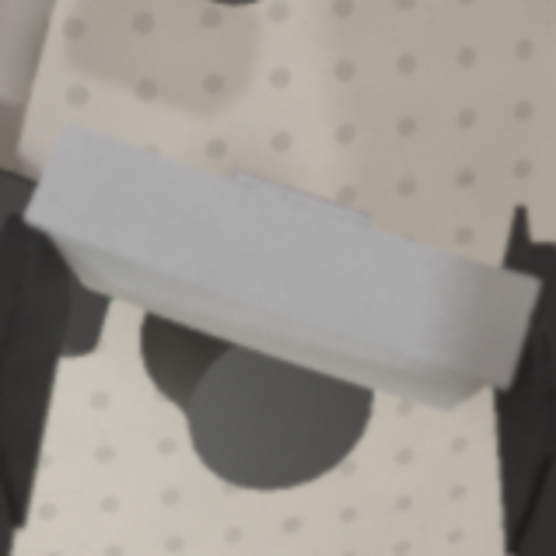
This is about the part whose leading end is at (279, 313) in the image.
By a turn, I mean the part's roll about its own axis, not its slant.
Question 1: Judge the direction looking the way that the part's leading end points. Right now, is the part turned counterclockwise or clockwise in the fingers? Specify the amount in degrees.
clockwise, 16.5°
